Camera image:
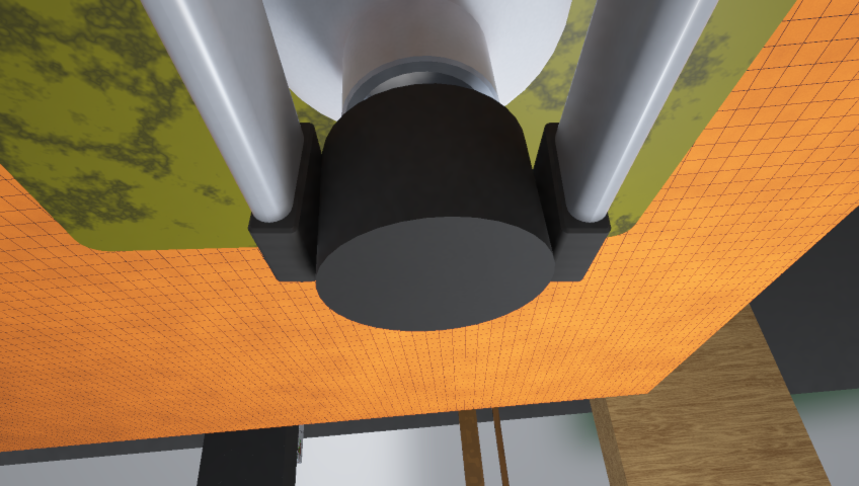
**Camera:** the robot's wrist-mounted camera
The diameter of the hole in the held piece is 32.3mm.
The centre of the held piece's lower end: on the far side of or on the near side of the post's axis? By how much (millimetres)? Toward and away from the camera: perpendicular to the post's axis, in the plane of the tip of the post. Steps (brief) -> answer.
Leading end at [424, 163], post at [421, 125]
Gap along the axis ≈ 12.7 mm
Pushed straight on, it lands at [420, 113]
Its miss has a component of 11.9 px to the near side
Scale that way ≈ 3.77 px/mm
Offset = 11.9 / 3.77 = 3.2 mm
Answer: Near side, 3.2 mm
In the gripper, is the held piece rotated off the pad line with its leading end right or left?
Left
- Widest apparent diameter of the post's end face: 153 px
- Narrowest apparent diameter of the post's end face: 112 px
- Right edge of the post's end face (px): [497, 118]
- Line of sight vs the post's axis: 45°
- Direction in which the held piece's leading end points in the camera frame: [-0.07, -0.84, 0.53]
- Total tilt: 0°
